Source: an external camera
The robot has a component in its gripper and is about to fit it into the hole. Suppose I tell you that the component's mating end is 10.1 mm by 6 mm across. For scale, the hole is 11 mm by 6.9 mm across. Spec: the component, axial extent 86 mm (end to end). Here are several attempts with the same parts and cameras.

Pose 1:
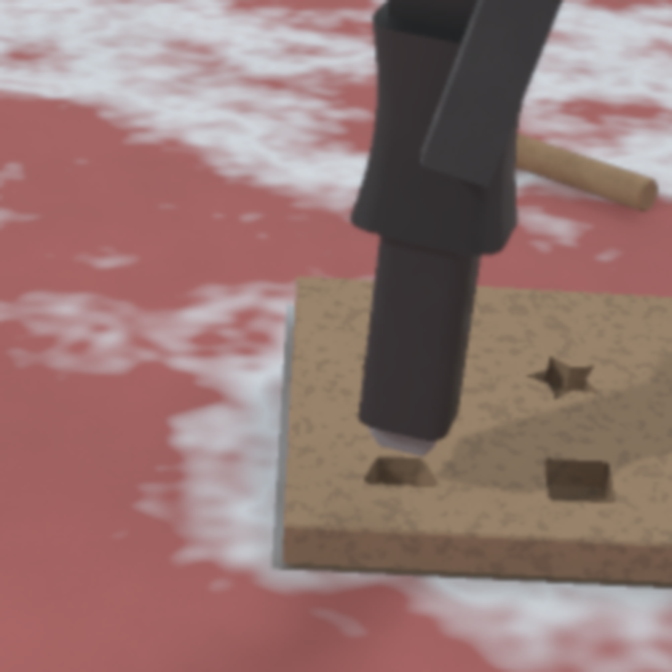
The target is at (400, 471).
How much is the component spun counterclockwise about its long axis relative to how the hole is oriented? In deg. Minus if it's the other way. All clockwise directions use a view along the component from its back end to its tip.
-17
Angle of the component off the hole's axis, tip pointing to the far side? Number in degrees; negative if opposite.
-6

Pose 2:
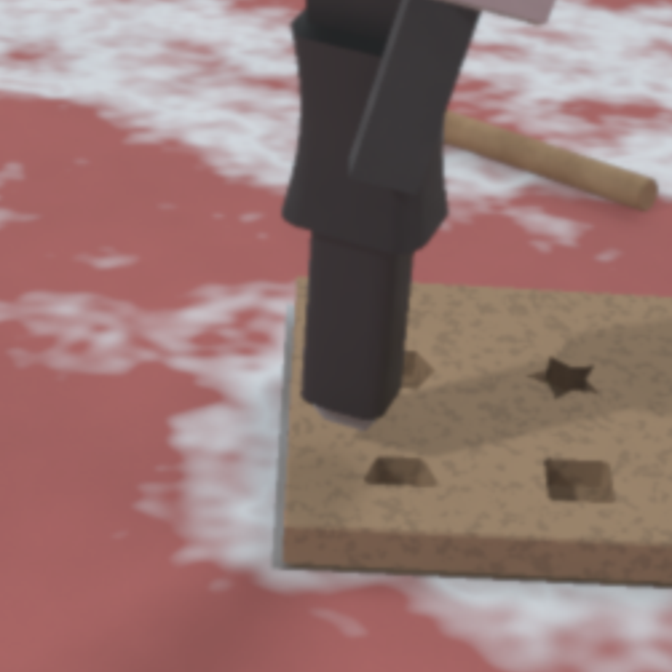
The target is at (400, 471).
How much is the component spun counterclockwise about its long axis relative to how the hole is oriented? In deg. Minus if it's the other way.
-22
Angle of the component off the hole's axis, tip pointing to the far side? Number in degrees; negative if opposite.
0

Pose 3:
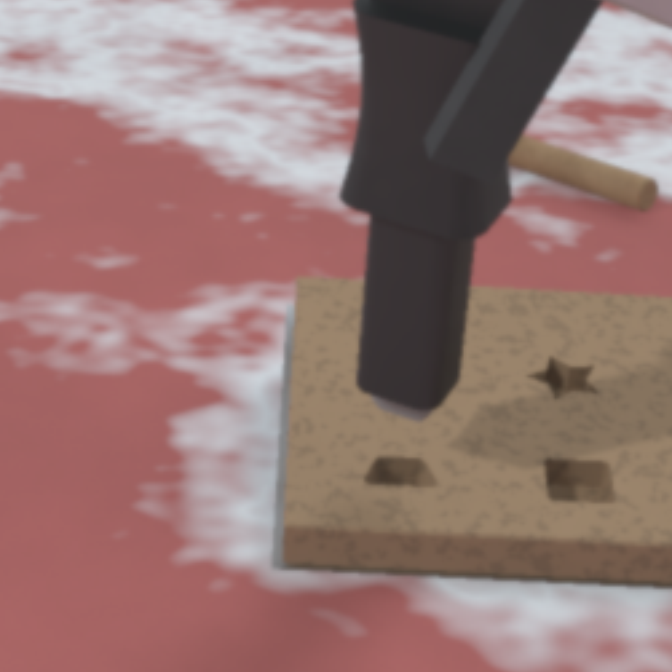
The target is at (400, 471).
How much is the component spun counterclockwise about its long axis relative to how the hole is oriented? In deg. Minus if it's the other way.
-25
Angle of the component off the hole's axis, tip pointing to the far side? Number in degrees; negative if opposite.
0

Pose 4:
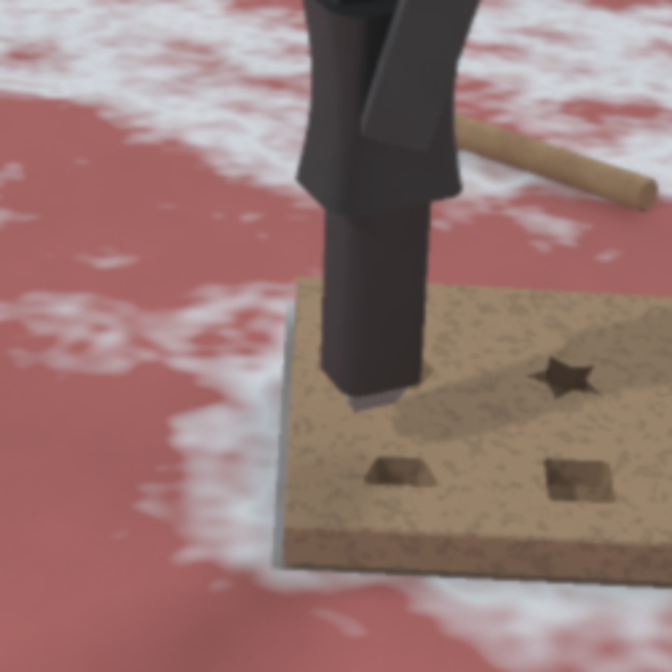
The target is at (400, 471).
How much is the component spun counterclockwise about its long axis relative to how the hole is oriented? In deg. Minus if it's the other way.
25
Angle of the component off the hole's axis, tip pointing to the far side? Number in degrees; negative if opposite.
-5

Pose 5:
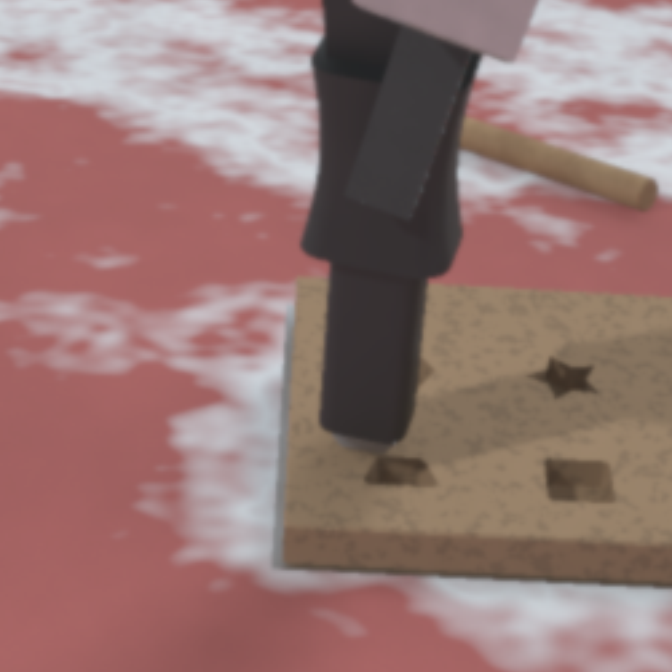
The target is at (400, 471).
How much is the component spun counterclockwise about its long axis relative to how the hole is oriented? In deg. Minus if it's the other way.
-14
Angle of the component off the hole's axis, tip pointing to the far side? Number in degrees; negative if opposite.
0

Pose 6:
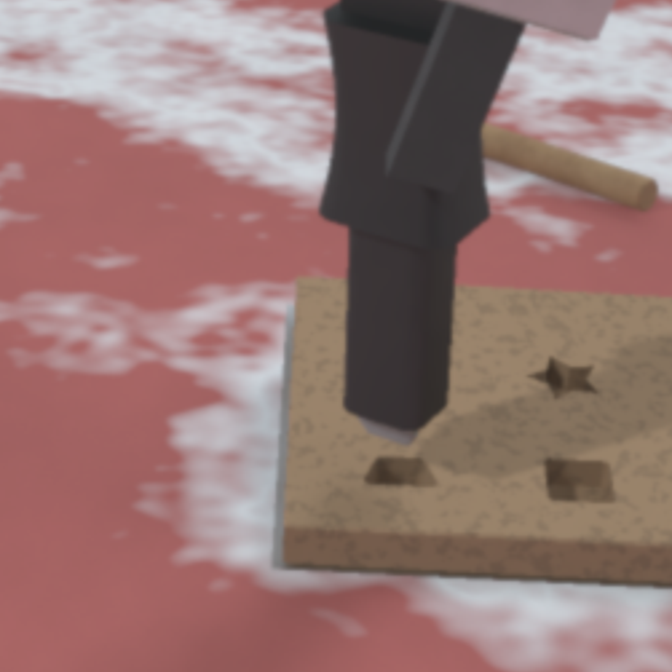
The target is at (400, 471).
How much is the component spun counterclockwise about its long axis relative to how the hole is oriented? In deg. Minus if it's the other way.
-30
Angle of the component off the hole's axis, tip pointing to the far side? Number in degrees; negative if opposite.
-5

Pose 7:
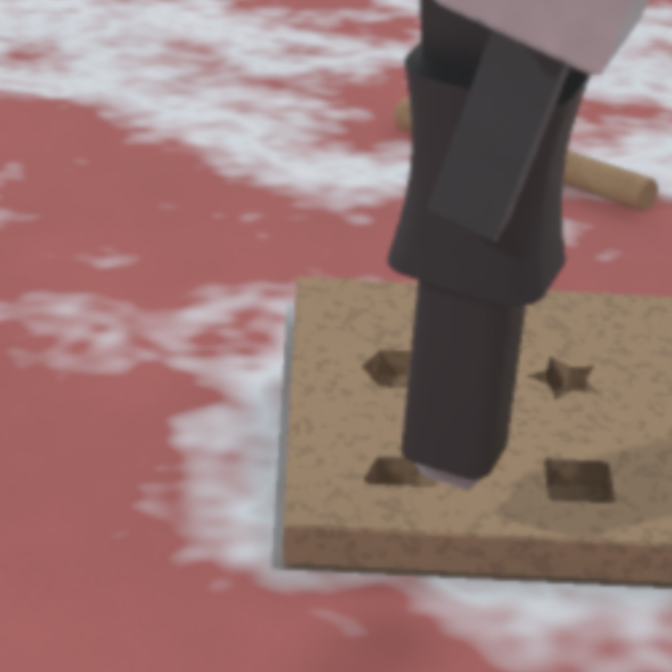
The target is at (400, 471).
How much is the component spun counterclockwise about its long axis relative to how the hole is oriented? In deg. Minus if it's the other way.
-23
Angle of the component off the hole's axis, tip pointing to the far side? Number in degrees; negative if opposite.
0

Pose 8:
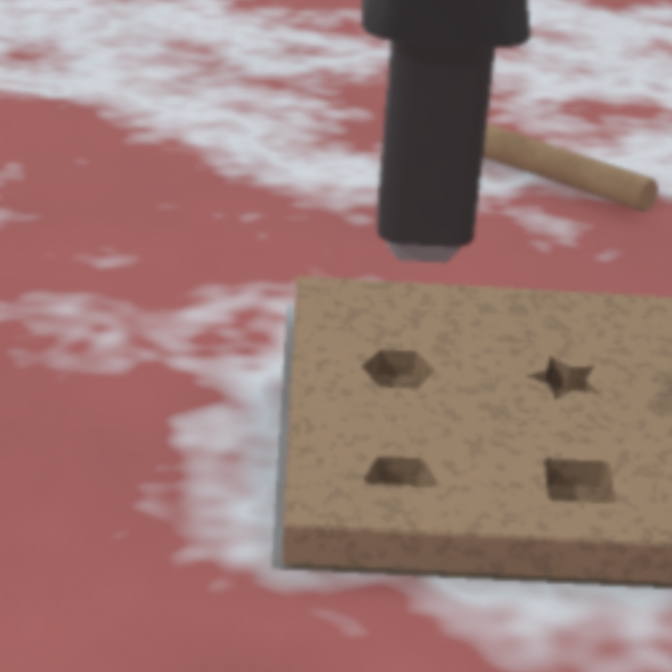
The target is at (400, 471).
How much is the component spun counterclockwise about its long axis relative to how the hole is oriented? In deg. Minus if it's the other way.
0
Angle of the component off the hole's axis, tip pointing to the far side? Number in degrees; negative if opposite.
0
